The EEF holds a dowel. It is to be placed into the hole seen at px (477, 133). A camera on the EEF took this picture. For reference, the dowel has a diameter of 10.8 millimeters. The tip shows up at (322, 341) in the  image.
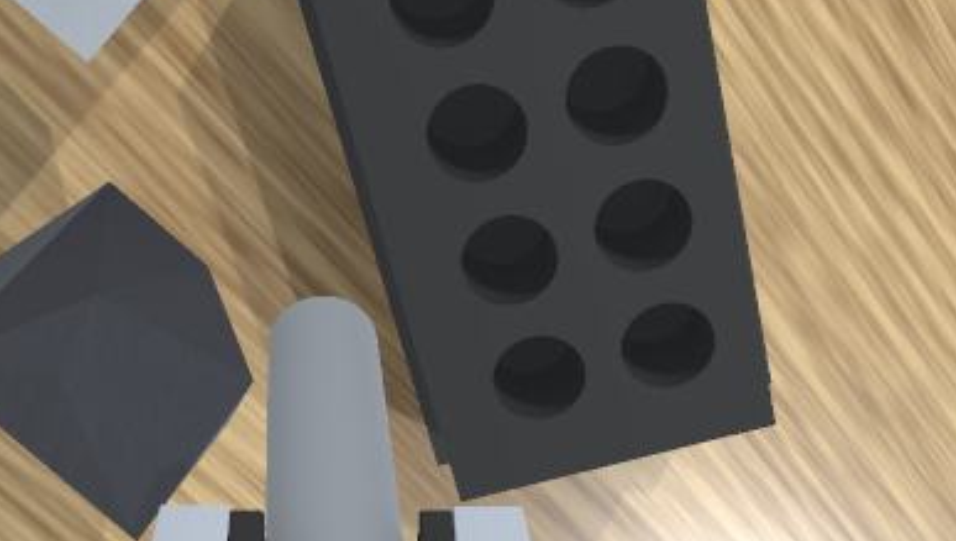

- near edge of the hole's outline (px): (473, 84)
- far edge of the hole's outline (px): (480, 182)
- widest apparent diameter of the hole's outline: 102 px
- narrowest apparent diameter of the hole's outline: 97 px
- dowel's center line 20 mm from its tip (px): (328, 441)
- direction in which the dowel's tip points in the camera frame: [-0.07, -0.48, 0.88]
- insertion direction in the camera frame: [-0.03, -0.47, 0.88]
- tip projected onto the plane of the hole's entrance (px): (326, 218)
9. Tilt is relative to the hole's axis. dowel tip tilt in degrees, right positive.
-2.1
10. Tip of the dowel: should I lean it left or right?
Right.
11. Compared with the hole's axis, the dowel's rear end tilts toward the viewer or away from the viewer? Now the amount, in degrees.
0.8° away
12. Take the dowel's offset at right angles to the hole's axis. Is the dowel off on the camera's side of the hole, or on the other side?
the other side
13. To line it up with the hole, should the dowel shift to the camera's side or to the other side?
the camera's side
